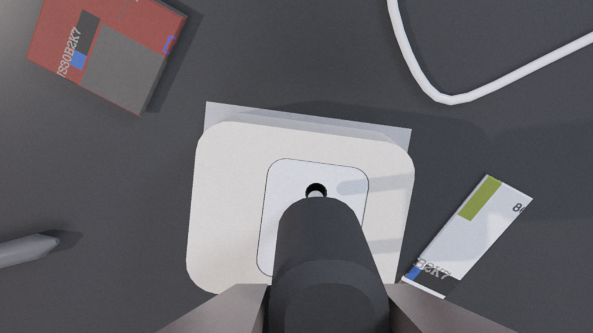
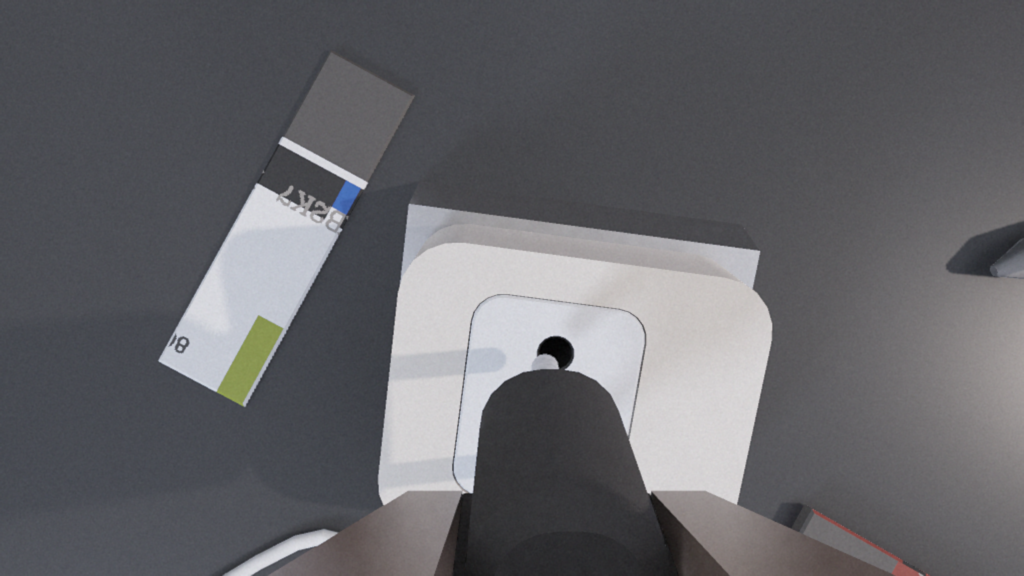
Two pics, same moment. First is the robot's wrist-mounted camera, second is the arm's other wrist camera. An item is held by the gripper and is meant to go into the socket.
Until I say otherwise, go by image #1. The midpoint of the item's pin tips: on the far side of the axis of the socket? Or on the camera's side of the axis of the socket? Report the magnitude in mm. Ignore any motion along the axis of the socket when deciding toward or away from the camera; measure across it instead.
camera's side, 0.3 mm

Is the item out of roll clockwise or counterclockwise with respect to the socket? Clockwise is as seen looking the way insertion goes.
counterclockwise

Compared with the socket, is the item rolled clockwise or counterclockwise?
counterclockwise

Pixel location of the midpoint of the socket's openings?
[311, 223]

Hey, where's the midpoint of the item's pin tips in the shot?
[315, 229]

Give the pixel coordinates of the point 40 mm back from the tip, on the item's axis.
[322, 298]

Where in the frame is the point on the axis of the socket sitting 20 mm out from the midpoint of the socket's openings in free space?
[314, 250]

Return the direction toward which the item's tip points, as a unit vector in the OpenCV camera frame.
[0.00, -0.22, 0.98]

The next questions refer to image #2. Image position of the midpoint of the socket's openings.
[547, 405]

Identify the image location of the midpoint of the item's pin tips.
[544, 420]

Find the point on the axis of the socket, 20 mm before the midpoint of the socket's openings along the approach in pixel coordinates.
[553, 454]

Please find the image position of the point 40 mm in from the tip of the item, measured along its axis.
[556, 548]

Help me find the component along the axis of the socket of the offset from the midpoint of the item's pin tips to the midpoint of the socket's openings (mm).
6.0 mm

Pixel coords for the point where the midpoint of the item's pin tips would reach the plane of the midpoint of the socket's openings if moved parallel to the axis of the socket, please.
[542, 407]

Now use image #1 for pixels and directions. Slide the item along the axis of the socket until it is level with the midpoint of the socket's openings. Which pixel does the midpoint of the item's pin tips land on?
[314, 222]
